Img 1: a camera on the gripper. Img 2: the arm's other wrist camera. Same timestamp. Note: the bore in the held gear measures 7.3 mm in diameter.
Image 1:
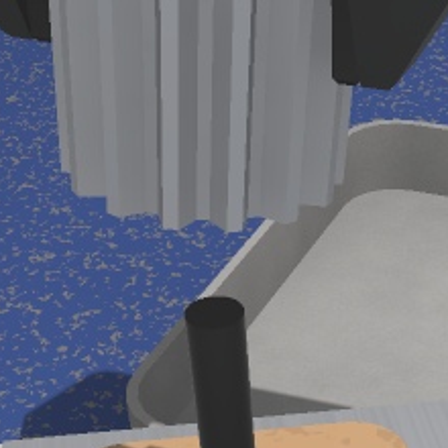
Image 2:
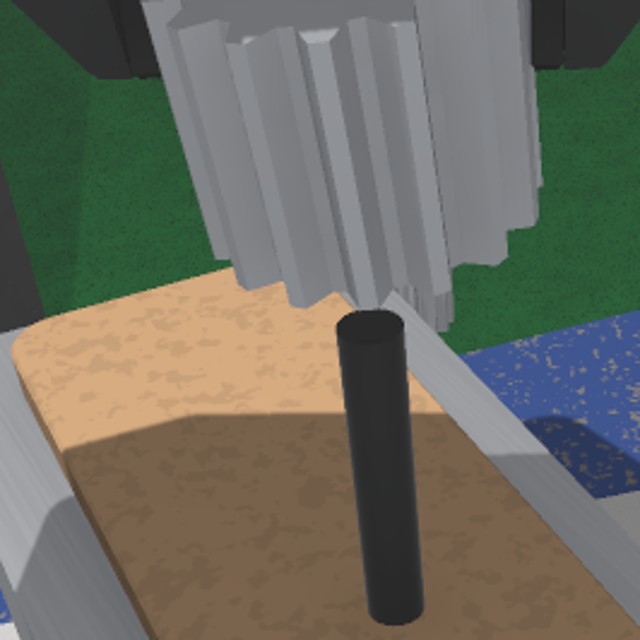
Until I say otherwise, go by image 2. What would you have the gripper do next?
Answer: Tilt the held gear's top 5° right and 5° away from the camera, pivoting on its lower end. Shift the held gear 1.2 mm left and 3.8 mm away from the camera. Then push it straight on.
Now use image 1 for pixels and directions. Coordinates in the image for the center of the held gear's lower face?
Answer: [203, 168]
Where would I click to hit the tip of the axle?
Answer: [214, 312]
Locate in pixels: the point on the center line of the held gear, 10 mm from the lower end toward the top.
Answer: [205, 40]
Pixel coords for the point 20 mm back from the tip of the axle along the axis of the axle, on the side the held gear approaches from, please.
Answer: [191, 81]
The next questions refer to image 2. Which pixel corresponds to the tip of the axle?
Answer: [369, 326]
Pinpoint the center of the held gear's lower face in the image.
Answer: [375, 208]
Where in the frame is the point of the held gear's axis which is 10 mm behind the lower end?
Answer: [350, 67]
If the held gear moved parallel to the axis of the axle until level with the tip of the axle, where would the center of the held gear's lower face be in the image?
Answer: [387, 351]
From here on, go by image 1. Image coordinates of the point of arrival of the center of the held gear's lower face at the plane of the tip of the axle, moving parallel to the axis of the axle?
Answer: [215, 288]
